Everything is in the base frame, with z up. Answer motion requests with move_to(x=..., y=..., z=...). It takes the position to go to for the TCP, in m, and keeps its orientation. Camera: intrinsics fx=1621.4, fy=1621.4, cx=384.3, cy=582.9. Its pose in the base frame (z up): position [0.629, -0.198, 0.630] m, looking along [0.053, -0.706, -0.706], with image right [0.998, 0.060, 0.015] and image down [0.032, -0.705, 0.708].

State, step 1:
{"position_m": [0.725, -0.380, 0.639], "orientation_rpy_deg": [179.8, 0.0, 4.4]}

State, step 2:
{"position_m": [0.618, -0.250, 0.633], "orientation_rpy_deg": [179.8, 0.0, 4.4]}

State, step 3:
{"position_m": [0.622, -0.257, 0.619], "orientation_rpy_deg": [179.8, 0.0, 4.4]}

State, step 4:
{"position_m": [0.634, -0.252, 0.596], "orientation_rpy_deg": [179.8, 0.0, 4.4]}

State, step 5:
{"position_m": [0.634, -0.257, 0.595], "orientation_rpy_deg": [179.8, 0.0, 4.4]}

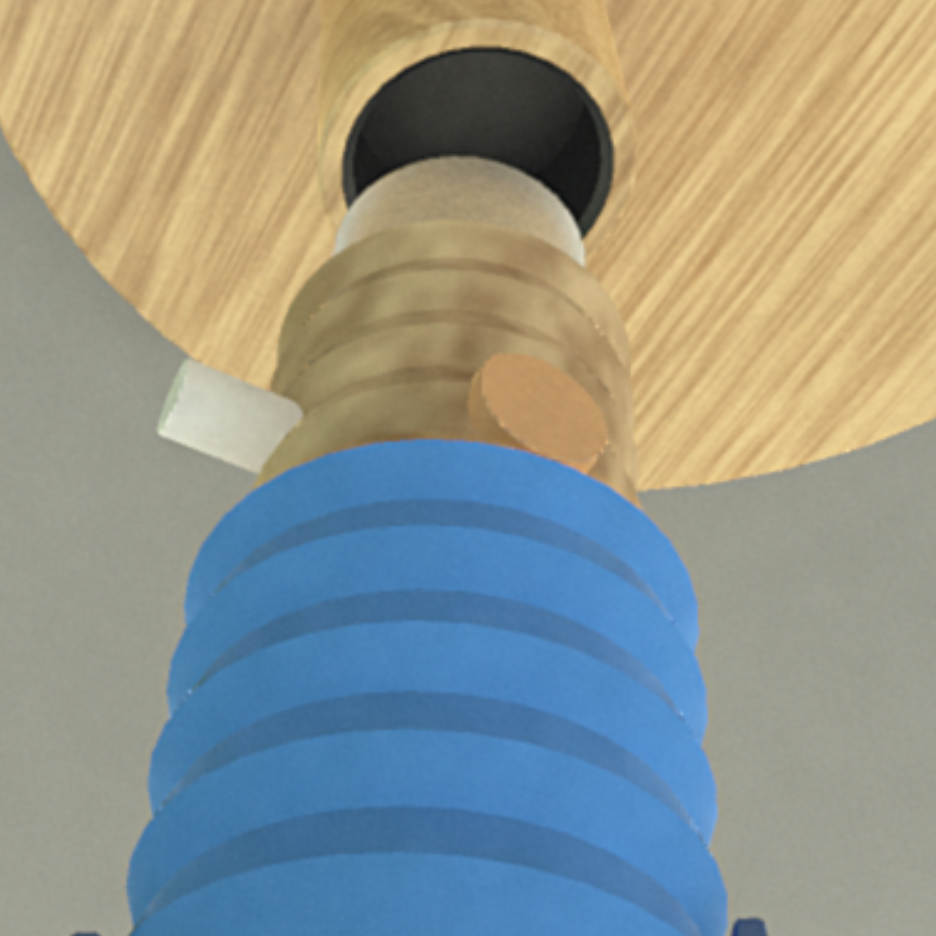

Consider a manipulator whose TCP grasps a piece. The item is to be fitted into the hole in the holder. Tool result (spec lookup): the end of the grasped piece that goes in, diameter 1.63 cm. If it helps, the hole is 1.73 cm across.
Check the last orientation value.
[179.8, 0.0, 4.4]
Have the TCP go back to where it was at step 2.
move_to(x=0.618, y=-0.250, z=0.633)
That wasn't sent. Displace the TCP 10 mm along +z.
move_to(x=0.634, y=-0.257, z=0.605)
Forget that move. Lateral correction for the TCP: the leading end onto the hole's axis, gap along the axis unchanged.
move_to(x=0.636, y=-0.257, z=0.595)
